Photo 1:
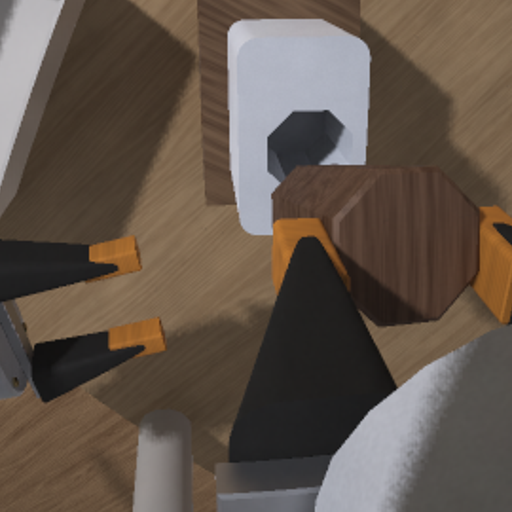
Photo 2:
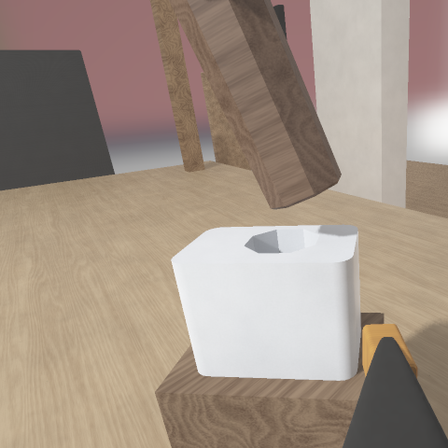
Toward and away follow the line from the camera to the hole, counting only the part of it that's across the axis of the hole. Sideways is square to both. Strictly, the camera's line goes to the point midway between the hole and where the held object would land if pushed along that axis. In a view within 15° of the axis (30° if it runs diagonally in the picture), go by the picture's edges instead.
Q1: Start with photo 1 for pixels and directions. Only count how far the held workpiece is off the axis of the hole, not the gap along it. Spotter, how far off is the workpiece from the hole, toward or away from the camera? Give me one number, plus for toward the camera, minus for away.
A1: -12.3 mm

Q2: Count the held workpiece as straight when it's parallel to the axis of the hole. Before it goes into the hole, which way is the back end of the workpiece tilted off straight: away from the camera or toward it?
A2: The back end is tilted 18° toward the camera.

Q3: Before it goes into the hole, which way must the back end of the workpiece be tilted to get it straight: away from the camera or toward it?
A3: The back end must be tilted 18° away from the camera.

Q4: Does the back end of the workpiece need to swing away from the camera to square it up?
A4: Yes

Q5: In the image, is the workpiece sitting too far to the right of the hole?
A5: No

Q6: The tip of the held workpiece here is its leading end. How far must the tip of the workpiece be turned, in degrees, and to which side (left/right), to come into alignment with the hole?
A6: 9 degrees, right

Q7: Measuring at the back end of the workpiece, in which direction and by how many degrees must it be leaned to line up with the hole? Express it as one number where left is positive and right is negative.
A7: +9°

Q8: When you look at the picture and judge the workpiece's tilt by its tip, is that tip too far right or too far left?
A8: The tip is too far left.
